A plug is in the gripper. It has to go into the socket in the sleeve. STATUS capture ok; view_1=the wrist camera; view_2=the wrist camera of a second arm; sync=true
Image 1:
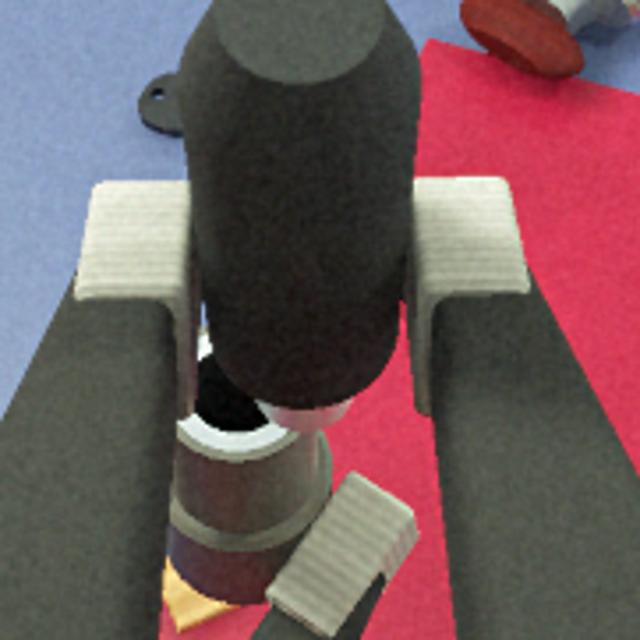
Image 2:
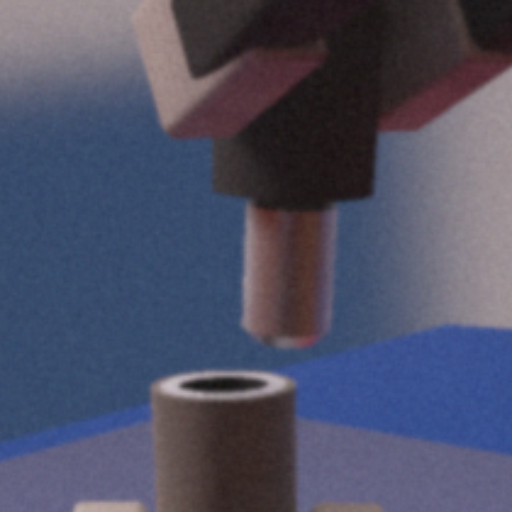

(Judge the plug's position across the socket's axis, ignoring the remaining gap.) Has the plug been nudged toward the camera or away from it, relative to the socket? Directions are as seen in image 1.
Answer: Toward it

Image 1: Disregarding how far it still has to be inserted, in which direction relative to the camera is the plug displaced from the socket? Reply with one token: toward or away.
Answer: toward

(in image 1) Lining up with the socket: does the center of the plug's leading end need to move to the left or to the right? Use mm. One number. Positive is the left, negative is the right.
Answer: 5.7

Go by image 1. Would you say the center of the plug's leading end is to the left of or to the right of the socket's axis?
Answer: right

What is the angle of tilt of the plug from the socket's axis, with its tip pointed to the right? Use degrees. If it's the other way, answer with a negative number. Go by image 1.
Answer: 1

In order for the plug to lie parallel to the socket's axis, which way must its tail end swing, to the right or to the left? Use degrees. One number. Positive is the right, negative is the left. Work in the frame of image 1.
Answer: 1

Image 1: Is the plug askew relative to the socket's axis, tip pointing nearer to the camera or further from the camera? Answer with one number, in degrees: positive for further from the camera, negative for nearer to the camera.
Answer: 5

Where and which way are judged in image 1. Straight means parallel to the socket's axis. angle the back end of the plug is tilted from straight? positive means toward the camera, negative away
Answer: +5°
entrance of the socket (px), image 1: (238, 388)
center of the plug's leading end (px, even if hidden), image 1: (304, 391)
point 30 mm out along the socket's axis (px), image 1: (226, 190)
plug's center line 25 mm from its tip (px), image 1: (302, 255)
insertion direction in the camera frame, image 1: [-0.03, 0.57, 0.82]
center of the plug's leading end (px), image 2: (286, 340)
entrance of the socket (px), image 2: (223, 384)
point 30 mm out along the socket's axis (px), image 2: (214, 52)
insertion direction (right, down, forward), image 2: [0.02, 0.95, 0.32]
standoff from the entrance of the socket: 4.0 mm
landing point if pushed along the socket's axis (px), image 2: (286, 380)
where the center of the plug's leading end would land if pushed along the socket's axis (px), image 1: (304, 413)

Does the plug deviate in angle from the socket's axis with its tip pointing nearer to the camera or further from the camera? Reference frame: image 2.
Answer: further

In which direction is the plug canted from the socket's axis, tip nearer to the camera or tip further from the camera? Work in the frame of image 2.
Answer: further

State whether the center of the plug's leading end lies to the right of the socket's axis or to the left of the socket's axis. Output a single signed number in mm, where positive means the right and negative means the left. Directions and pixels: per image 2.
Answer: 6.1

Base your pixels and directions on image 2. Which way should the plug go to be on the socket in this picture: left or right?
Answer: left
